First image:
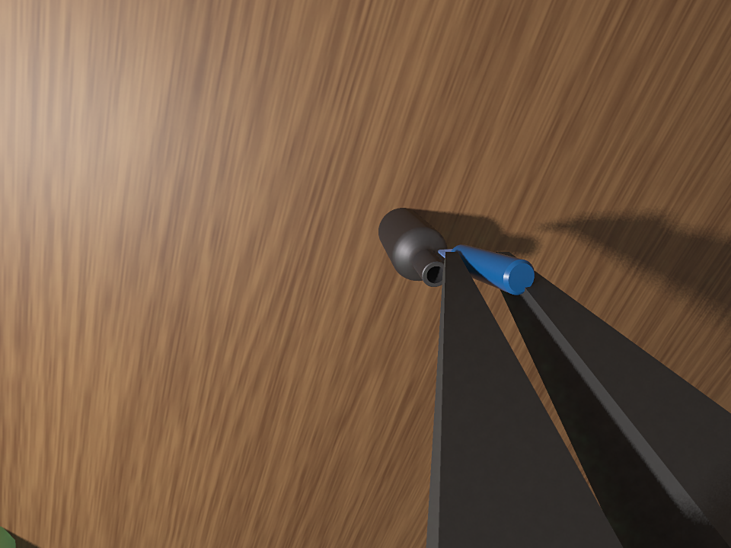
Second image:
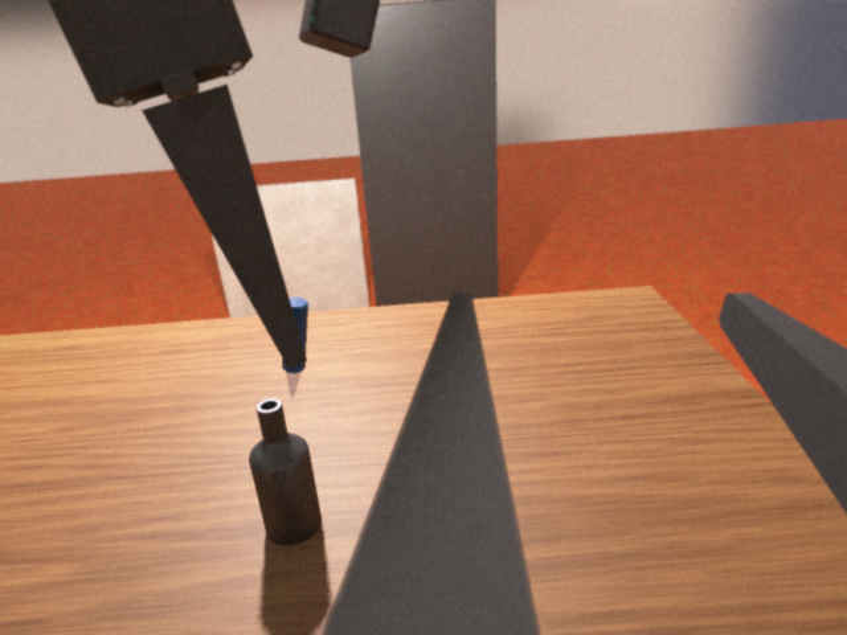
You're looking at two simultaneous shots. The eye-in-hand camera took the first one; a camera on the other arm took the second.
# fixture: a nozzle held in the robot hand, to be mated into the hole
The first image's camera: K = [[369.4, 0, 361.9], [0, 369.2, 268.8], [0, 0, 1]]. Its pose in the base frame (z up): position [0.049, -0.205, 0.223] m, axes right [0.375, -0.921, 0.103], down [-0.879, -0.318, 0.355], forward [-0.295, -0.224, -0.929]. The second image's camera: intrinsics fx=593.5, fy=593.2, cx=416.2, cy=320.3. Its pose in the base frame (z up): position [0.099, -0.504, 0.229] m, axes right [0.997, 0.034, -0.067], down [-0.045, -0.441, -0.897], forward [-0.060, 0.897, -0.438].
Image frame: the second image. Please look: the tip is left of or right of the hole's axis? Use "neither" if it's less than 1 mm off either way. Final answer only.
right
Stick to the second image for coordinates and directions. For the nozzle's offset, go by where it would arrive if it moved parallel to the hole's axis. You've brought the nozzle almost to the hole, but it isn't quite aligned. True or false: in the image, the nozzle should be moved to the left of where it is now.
True
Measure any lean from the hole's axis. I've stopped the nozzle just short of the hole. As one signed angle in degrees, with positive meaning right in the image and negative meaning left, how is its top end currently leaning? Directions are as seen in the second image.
9.5°
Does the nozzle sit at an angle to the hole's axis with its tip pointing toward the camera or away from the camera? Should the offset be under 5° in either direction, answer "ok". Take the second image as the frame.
away
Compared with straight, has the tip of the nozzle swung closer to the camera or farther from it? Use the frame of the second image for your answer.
farther
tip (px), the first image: [439, 251]
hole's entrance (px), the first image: [435, 274]
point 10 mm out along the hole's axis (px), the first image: [442, 283]
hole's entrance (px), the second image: [269, 405]
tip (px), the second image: [292, 396]
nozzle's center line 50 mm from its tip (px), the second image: [295, 306]
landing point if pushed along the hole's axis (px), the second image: [293, 399]
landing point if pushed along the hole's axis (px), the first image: [438, 250]
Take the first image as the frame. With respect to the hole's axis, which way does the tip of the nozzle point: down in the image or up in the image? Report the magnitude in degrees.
down, 9.0°
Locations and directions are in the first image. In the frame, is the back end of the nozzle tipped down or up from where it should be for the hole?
up
